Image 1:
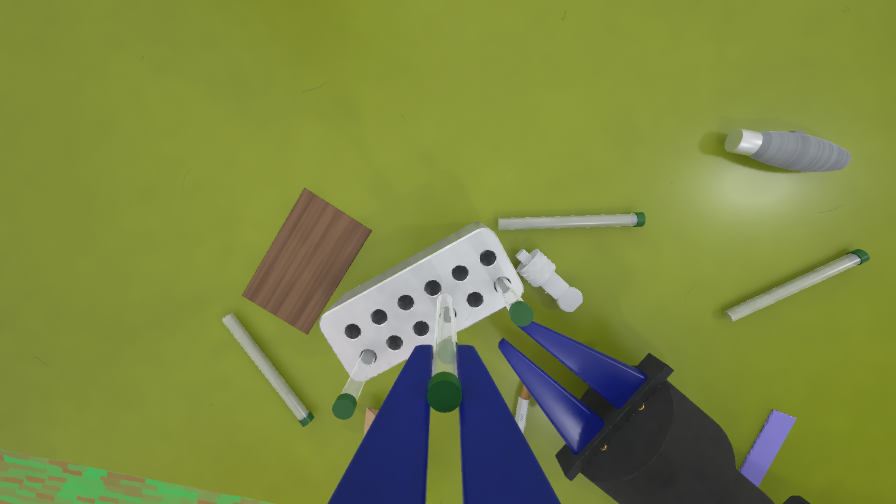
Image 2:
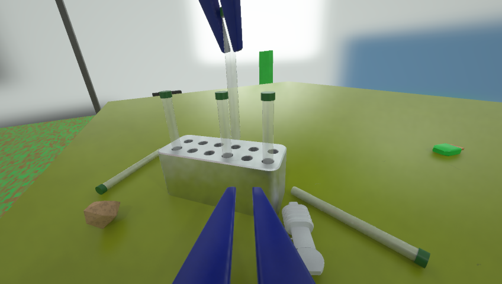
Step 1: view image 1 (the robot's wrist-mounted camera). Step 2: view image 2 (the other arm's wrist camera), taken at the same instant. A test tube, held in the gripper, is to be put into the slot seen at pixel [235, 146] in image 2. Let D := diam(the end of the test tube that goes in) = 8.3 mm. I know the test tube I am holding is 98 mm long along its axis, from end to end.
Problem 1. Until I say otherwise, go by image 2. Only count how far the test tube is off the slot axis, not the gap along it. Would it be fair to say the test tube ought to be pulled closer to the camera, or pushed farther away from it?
pushed
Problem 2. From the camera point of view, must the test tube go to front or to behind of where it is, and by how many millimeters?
To behind, 7.9 mm
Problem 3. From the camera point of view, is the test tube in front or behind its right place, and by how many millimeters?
In front, 7.9 mm
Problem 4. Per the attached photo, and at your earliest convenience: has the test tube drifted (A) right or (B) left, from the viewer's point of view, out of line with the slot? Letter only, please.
A
